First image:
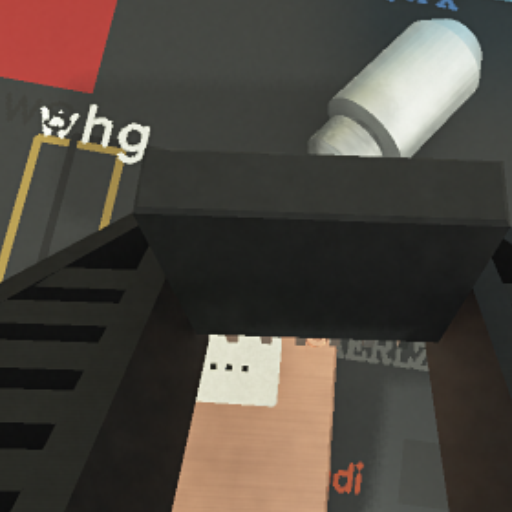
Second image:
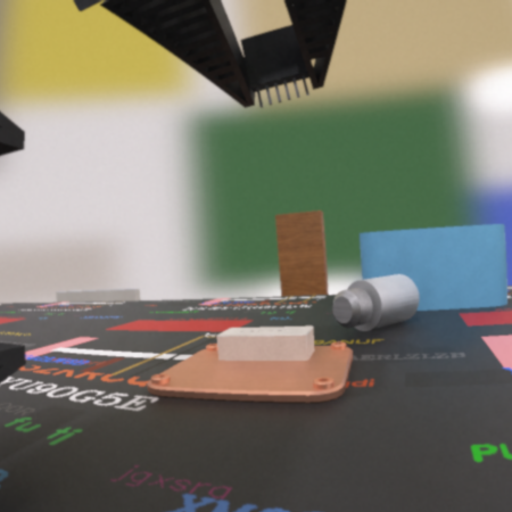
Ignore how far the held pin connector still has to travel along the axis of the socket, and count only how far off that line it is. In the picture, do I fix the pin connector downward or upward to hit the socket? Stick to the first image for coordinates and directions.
Fix it upward in the picture.
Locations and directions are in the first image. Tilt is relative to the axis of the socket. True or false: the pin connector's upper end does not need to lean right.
false
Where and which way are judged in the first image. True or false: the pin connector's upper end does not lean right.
true
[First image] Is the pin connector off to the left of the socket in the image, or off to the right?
It's off to the right.
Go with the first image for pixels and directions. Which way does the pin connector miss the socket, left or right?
right
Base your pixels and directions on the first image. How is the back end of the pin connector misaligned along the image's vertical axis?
Tilted up
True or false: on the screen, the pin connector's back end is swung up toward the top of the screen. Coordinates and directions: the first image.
True
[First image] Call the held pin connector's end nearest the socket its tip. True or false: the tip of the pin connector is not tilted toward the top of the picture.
True
